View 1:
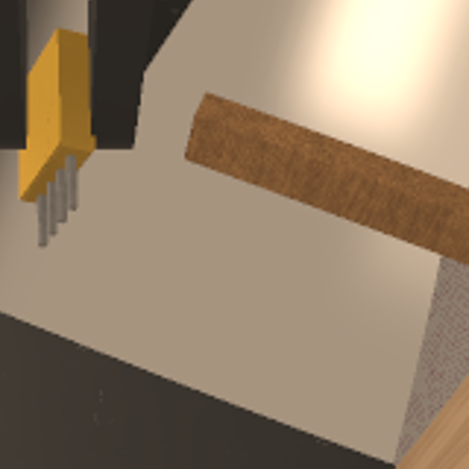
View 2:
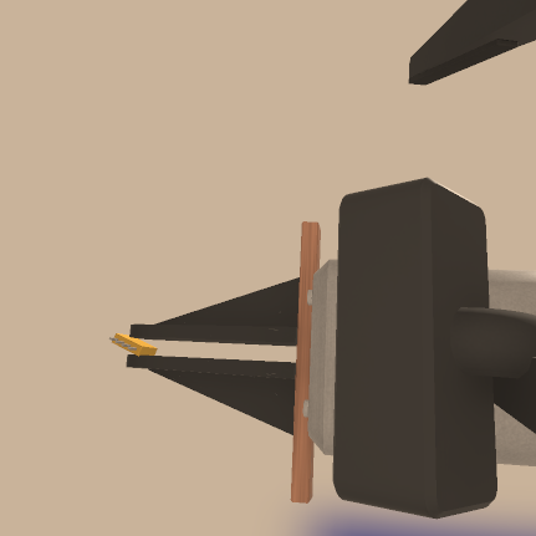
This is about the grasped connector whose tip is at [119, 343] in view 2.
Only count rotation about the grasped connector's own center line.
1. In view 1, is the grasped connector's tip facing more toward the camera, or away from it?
Toward

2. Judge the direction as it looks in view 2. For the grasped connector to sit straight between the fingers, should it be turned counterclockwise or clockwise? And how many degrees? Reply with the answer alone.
22° counterclockwise
